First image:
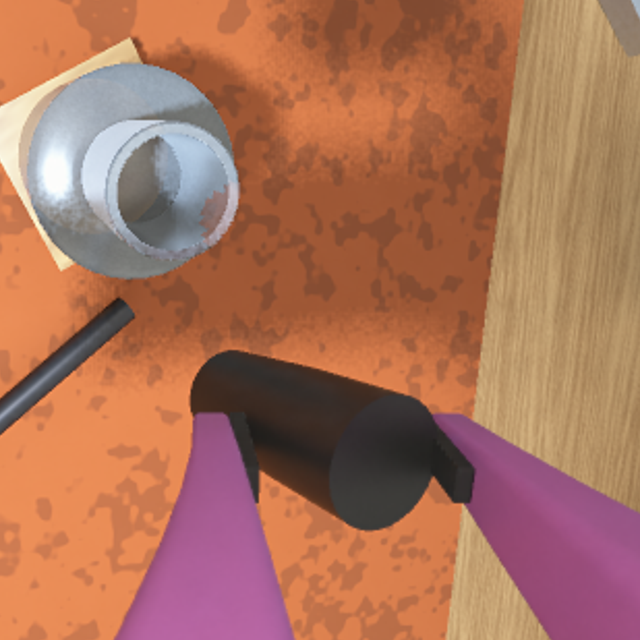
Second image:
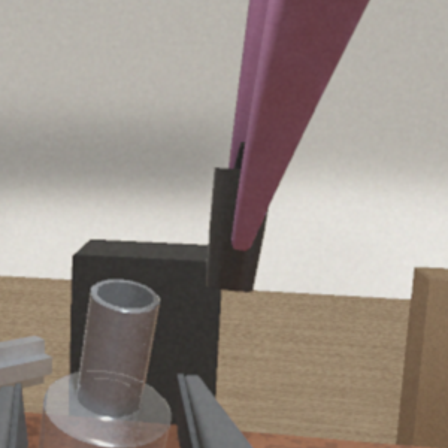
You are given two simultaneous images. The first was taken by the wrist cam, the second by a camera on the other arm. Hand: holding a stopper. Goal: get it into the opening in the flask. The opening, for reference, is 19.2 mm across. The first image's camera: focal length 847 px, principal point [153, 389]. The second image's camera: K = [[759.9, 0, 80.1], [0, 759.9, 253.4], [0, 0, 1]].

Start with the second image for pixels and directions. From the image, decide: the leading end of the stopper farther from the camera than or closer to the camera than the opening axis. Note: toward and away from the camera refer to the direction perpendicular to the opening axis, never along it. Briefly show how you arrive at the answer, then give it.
The second image: tip at [229, 288], opening at [125, 294]
The first image: tip at [228, 393], opening at [173, 193]
Let g be the gap along the axis, d the offset away from the second image's camera, and s the offset to the right in the second image
s ≈ 33.6 mm
In the second image it looks 7.9 mm out along the axis: 0.9 g + 0.44 d - 0.03 s = 7.9
In the first image it looks 22.9 mm out along the axis: 0.21 g + 0.93 d + 0.29 s = 22.9
Solving: g = 3.4 mm, d = 13.4 mm
Final answer: Farther
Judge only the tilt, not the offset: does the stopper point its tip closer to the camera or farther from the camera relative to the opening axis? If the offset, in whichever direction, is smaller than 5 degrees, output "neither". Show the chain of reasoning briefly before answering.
Tip at [229, 288]
10 mm back along its center line: [233, 259]
If it were straight, that would be at [235, 261]
The difference has a component of 3.5 px farther from the camera
At about 1.14 px/mm, that's 3.5 / 1.14 = 3.1 mm
Its tail end leans asin(3.1 / 10) = 18° that way, so its tip points closer to the camera
Final answer: Closer
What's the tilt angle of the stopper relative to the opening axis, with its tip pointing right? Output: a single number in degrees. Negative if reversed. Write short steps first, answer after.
Tip at [229, 288]
10 mm back along its center line: [233, 259]
If it were straight, that would be at [235, 261]
The difference has a component of 2.1 px left
At about 3.03 px/mm, that's 2.1 / 3.03 = 0.7 mm
Its tail end leans asin(0.7 / 10) = 4° that way, so its tip points right
Final answer: 4
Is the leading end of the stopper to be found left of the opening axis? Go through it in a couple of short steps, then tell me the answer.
Tip at [229, 288], opening at [125, 294]
Gap along the axis ≈ 3.5 mm
Pushed straight in, it lands at [227, 297]
Its miss has a component of 100.7 px right
Scale that way ≈ 3.0 px/mm
Offset = 100.7 / 3.0 = 33.6 mm
Final answer: No
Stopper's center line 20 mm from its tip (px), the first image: [297, 424]
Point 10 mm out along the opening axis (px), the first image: [185, 198]
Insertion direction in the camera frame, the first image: [-0.17, -0.30, 0.94]
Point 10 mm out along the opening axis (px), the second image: [129, 267]
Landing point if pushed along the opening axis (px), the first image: [223, 387]
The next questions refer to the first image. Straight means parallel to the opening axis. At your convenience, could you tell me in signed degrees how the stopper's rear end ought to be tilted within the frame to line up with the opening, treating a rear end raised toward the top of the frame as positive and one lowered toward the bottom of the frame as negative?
-2°
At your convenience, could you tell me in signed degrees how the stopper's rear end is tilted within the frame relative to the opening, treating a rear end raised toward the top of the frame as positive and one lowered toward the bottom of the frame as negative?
+2°
